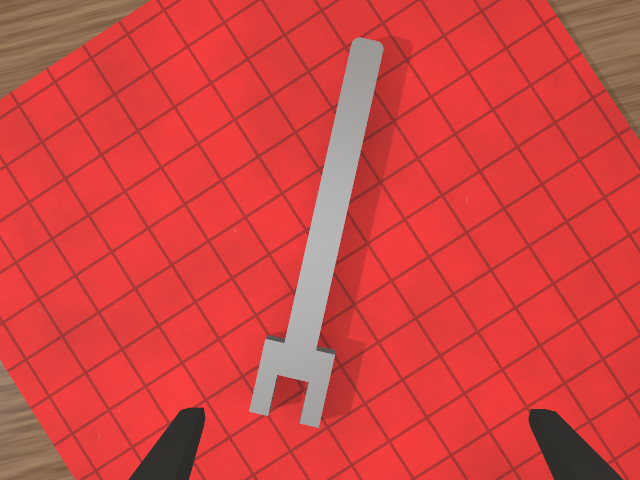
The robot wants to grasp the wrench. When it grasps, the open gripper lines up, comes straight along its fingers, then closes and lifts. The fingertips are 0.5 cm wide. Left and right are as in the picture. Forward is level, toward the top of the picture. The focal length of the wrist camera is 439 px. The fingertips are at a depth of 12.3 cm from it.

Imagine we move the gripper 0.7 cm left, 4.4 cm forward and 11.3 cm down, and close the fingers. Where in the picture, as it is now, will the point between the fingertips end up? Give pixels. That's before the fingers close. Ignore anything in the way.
(335, 249)

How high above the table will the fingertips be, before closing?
0.7 cm

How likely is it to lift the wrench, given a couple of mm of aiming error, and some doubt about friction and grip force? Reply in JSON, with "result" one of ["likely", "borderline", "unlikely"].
{"result": "borderline"}

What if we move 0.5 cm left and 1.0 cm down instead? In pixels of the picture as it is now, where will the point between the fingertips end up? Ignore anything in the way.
(345, 399)

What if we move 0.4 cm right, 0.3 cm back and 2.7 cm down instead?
(370, 392)
